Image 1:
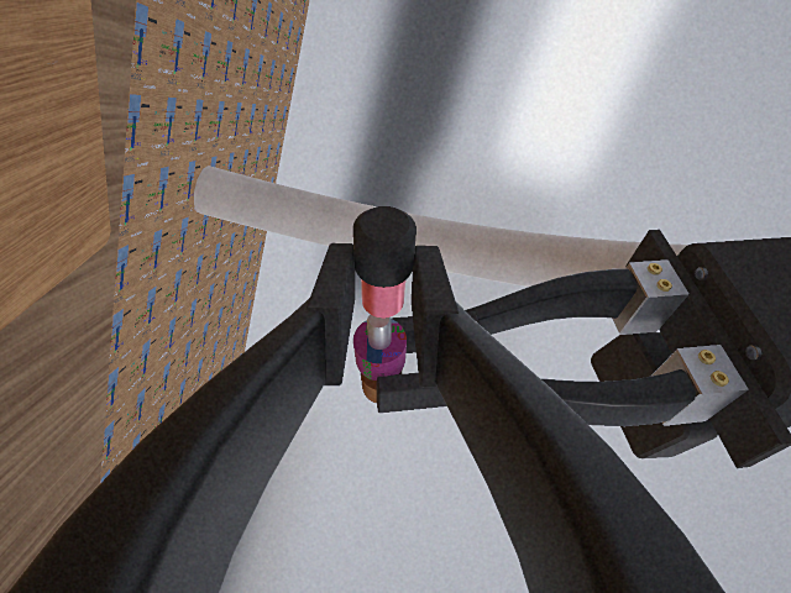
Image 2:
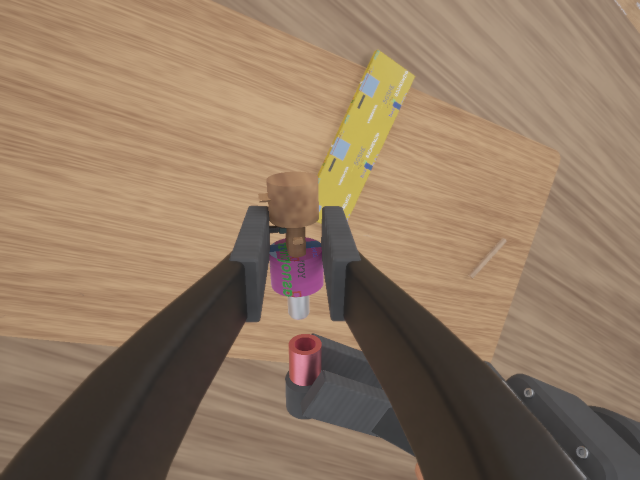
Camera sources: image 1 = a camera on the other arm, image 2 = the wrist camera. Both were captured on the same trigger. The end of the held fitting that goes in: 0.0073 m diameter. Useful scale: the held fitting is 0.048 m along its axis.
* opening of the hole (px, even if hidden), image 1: [383, 300]
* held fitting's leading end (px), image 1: [378, 318]
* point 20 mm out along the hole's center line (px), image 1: [382, 338]
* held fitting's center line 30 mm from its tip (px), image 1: [380, 364]
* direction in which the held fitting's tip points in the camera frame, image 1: [0.01, -0.57, -0.82]
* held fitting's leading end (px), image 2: [299, 314]
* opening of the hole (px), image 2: [305, 344]
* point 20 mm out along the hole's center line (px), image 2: [304, 294]
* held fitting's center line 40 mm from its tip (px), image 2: [293, 203]
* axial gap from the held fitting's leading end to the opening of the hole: 1.2 cm
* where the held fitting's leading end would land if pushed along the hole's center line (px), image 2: [299, 342]
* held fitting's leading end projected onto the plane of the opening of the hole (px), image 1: [379, 294]
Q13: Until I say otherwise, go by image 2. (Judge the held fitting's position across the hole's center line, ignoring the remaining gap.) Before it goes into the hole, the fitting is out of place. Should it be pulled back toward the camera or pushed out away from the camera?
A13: Pulled back
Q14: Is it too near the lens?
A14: No
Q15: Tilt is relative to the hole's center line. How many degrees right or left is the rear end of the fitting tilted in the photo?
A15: 2° left.
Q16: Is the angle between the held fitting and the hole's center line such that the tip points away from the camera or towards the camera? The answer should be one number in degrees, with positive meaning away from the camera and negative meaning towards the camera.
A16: 2
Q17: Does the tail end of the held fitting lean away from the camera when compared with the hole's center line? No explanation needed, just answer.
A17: no
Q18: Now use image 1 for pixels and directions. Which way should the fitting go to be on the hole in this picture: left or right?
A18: right
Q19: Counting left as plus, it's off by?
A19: 1 mm
